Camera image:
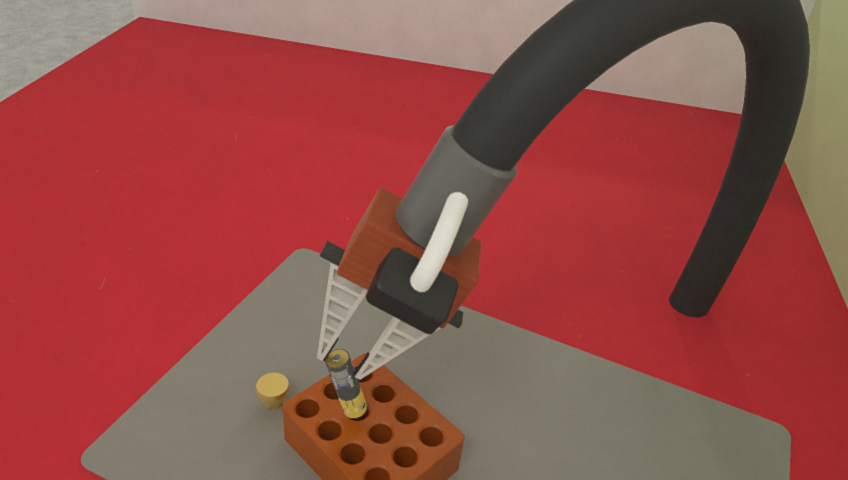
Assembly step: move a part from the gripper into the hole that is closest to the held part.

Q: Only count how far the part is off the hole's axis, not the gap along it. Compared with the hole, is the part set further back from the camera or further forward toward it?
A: Further forward

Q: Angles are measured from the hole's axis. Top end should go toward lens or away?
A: away

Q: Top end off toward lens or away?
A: toward

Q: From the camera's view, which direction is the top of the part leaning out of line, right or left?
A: Left

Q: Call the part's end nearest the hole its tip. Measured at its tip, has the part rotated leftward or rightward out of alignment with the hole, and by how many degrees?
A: Rightward, 14°

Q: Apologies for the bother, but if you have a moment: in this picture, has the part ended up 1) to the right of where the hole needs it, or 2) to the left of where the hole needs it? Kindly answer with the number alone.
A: 2

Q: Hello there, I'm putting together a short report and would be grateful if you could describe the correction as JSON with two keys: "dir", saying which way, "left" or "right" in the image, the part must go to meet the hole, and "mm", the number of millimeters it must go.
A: {"dir": "right", "mm": 1.9}

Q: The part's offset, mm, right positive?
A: -1.9 mm
